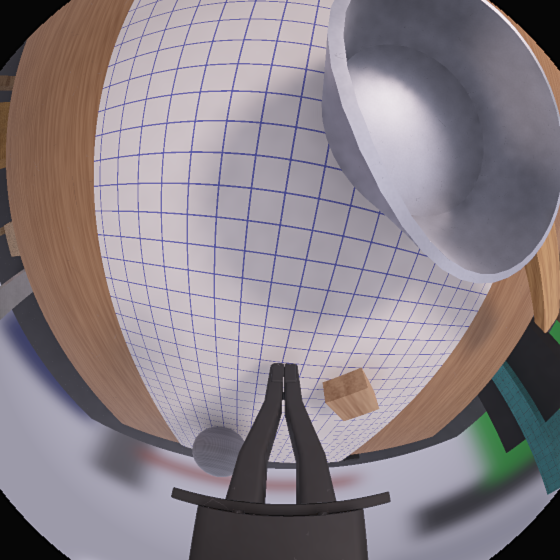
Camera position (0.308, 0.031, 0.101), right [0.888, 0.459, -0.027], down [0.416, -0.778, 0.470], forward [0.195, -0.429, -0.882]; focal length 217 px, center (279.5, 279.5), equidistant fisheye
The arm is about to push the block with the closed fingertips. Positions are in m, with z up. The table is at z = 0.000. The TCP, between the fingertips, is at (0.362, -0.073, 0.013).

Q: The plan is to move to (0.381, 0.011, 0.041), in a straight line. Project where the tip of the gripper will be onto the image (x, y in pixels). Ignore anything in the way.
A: (420, 321)

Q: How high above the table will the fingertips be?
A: 0.041 m

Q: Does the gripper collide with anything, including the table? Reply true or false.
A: false

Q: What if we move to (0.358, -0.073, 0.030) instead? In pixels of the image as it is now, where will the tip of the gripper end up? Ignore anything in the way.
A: (277, 394)

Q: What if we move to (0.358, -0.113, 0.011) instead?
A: (255, 396)
